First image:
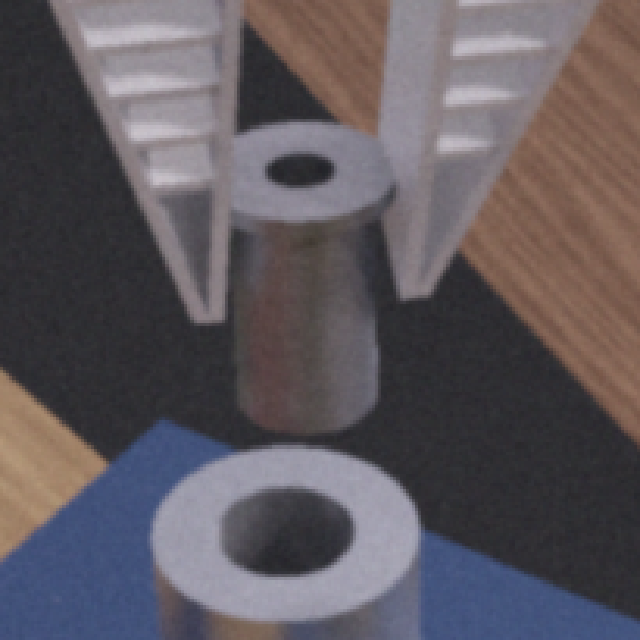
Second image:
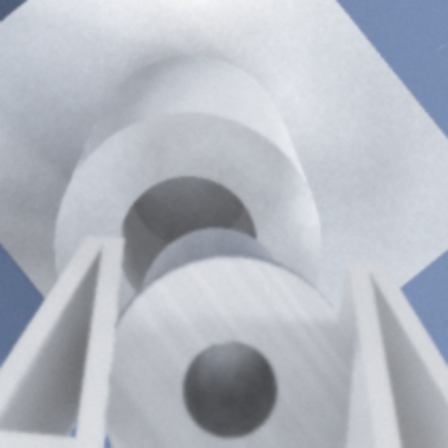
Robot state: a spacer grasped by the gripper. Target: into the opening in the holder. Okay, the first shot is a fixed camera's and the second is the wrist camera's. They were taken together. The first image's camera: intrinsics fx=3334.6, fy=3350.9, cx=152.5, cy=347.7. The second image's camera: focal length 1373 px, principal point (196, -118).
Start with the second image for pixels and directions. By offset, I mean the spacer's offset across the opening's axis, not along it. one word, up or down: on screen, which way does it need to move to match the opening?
up
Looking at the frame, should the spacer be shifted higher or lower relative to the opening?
Higher
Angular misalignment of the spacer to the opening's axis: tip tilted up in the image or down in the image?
down
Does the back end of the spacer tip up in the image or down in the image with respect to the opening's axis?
up
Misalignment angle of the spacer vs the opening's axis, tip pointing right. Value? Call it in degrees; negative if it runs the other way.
-1.3
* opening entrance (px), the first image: (285, 531)
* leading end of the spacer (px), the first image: (306, 394)
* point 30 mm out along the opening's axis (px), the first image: (275, 299)
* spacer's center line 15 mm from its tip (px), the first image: (303, 268)
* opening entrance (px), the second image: (188, 245)
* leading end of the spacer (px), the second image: (215, 305)
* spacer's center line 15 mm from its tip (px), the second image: (223, 349)
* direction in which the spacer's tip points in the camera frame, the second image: [-0.03, 0.07, 1.00]
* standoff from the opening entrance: 18.0 mm
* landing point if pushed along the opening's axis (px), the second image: (213, 253)
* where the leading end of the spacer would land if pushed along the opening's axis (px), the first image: (311, 531)
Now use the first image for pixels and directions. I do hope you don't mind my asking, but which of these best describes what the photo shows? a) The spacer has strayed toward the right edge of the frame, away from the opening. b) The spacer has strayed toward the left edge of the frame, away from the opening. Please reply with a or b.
a
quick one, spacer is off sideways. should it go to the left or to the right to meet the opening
to the left
